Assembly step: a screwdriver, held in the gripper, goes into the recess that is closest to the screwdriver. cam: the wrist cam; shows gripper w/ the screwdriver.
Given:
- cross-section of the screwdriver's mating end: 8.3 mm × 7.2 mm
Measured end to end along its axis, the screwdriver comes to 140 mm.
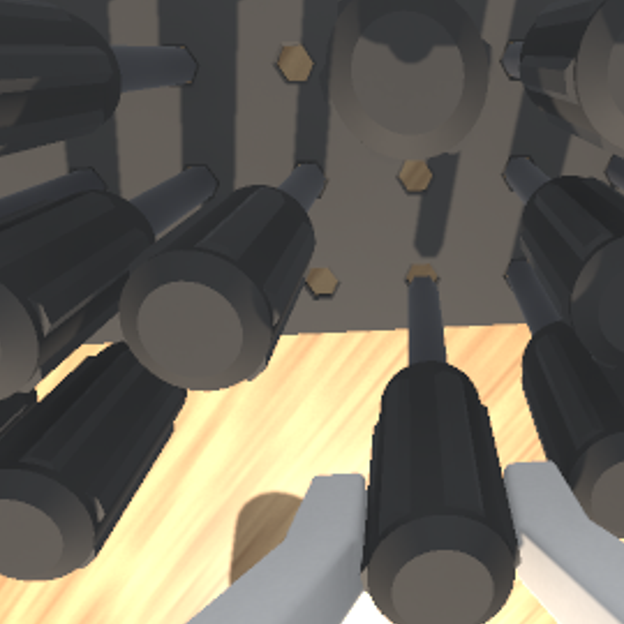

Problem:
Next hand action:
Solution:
It's lined up and straight, so guide it straight in.

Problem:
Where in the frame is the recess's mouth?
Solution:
(422, 278)

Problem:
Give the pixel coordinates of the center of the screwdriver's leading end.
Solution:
(422, 288)

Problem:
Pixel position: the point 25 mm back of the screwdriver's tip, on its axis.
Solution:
(424, 314)

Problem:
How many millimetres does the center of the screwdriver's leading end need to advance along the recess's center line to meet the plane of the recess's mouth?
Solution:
Unclear when looking along the axis: probably 1 to 26 mm. A look from the side would settle it.

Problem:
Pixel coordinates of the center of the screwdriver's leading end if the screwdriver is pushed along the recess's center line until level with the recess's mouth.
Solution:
(422, 279)

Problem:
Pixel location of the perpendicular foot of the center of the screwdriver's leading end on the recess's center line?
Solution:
(422, 287)
